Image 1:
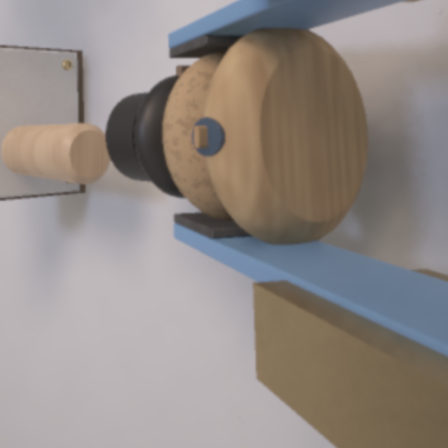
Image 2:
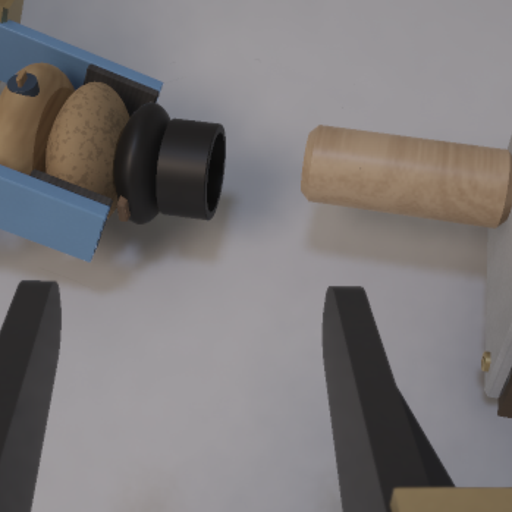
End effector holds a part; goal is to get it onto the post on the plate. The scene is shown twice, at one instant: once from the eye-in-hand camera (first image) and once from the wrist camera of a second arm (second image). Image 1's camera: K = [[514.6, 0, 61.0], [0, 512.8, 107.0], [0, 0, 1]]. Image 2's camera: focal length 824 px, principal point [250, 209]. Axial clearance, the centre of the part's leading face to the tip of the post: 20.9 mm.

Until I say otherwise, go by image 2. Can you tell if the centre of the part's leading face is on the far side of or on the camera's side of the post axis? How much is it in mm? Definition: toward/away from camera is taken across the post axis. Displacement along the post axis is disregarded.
camera's side, 1.7 mm
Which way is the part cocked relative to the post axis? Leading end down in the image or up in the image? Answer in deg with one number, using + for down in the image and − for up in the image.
-0.9
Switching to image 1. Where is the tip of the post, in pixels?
[90, 153]
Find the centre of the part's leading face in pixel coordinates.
[140, 136]
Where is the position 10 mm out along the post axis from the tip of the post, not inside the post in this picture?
[109, 154]
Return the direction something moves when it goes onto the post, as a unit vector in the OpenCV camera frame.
[-0.50, 0.05, 0.86]
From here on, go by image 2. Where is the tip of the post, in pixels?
[305, 162]
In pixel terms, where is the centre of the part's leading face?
[216, 172]
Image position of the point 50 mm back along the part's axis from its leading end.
[19, 147]
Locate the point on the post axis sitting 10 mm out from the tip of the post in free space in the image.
[264, 156]
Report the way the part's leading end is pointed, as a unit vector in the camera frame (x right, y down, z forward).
[0.98, 0.13, -0.14]
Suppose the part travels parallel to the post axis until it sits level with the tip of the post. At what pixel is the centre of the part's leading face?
[301, 184]
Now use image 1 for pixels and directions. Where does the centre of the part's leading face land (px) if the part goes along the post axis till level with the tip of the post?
[96, 136]
